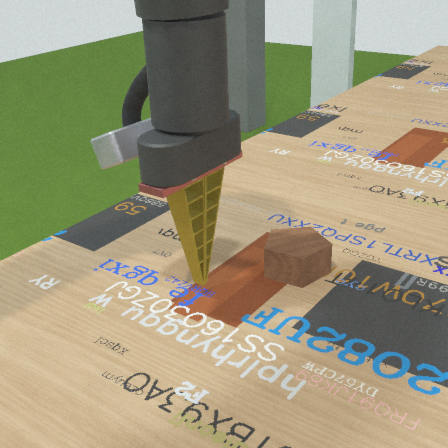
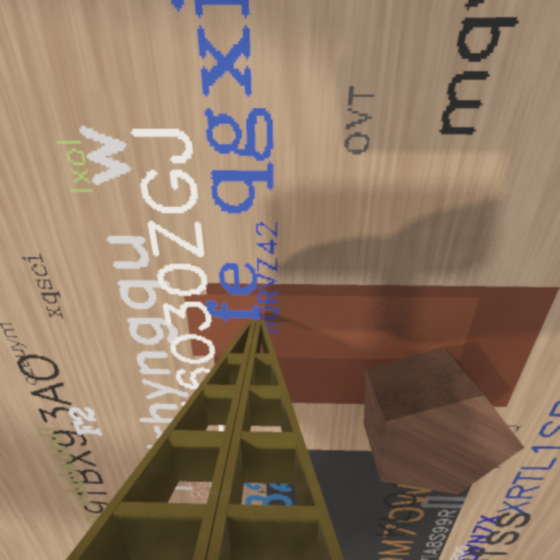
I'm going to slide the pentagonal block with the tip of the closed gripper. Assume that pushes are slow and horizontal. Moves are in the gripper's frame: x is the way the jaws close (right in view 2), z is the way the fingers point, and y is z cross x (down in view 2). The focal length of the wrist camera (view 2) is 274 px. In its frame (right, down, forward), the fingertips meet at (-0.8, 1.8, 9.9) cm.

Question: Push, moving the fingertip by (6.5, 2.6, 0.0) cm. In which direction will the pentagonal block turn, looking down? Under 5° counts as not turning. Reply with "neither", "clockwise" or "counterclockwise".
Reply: clockwise

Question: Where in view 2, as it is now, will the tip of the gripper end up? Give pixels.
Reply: (423, 388)

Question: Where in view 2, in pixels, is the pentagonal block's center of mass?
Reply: (428, 420)
